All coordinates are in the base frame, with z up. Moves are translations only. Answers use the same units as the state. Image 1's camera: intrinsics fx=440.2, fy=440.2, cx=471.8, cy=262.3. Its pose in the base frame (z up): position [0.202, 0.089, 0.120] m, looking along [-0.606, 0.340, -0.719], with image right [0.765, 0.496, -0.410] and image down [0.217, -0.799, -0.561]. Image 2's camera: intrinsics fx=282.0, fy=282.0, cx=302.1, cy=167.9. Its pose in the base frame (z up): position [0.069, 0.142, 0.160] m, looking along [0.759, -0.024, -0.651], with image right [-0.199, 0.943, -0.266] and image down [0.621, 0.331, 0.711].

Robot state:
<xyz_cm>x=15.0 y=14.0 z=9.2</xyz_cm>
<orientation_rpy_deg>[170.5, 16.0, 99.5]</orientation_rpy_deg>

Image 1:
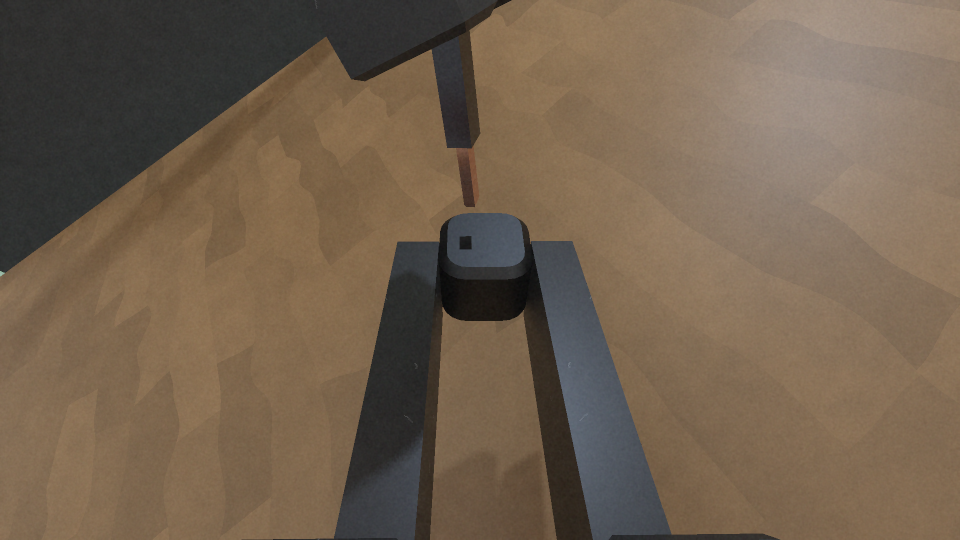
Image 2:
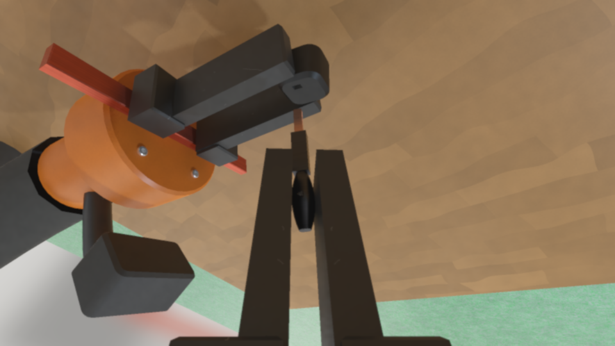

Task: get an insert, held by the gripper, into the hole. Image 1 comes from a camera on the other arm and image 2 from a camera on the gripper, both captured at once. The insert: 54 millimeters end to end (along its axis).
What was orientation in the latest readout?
[170.5, 16.0, 99.5]
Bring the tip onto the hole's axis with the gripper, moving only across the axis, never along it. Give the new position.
x=14.9 y=13.9 z=9.3
